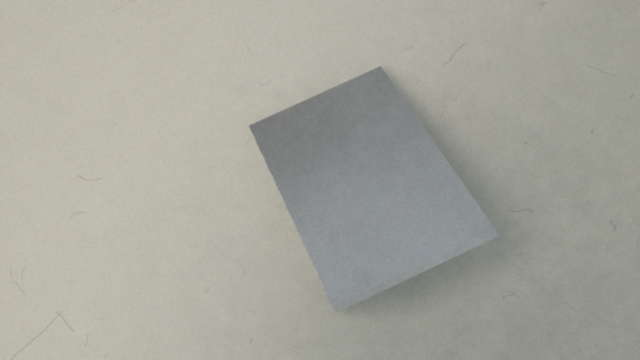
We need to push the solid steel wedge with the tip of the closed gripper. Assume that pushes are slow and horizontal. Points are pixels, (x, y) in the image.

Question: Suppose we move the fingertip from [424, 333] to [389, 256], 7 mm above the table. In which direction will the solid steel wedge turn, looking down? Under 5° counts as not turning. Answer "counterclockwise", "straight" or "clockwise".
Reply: straight
